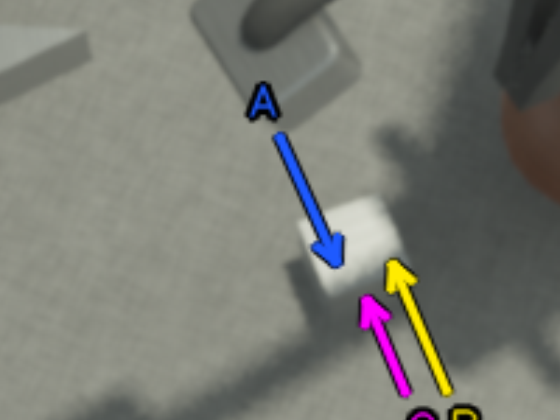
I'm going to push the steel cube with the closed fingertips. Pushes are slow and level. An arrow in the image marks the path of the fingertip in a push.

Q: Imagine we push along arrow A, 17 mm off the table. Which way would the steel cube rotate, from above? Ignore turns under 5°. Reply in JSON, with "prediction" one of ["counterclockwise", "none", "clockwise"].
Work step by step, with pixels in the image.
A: The push goes from [279, 136] to [336, 262].
In the image, it goes mostly down.
The center of mass is at [354, 261].
The push's line passes left of the center of mass.
Pushing down, left of the center of mass, turns it counterclockwise.
Answer: {"prediction": "counterclockwise"}
